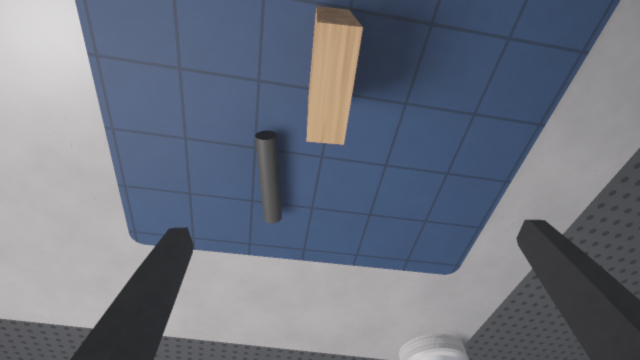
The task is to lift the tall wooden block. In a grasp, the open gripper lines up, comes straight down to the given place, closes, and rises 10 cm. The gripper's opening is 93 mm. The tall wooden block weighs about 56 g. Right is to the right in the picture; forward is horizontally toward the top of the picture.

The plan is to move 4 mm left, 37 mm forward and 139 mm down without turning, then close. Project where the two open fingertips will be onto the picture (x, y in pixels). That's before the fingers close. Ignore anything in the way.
[246, 19] and [406, 16]

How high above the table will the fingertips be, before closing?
28 mm

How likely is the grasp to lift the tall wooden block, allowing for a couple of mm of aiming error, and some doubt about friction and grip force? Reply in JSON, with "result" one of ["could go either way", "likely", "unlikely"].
{"result": "likely"}

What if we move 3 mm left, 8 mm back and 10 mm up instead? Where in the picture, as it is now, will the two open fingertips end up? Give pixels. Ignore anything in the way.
[175, 285] and [520, 277]

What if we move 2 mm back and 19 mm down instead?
[210, 200] and [488, 194]

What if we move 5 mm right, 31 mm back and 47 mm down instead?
[250, 213] and [452, 208]

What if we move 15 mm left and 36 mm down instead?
[180, 169] and [429, 164]
